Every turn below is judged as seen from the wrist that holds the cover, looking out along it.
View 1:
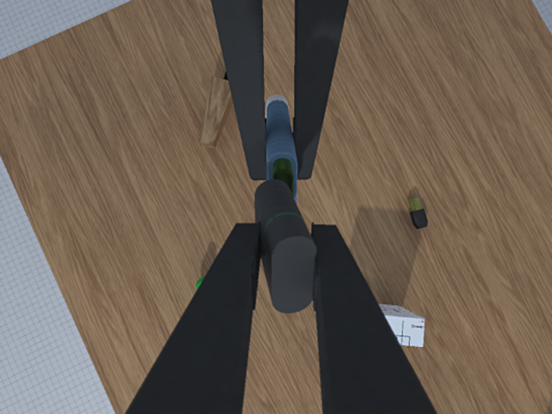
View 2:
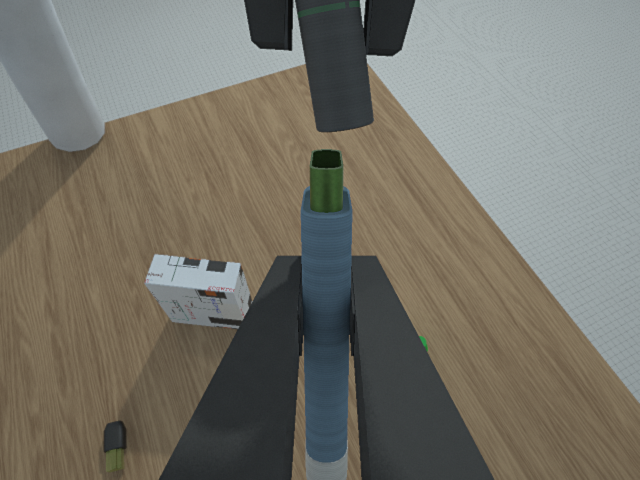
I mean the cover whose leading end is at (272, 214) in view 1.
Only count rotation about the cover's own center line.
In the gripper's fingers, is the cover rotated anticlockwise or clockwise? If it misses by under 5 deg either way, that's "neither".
neither
